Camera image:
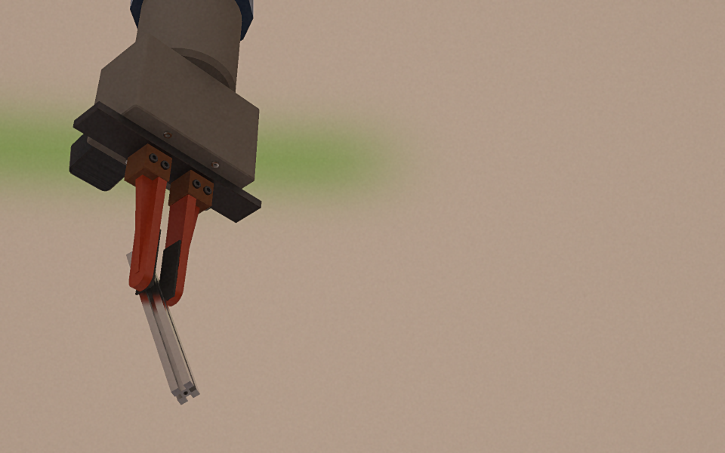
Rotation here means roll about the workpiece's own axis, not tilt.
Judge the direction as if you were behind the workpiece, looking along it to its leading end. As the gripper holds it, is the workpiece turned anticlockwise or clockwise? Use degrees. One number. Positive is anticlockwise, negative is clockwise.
24
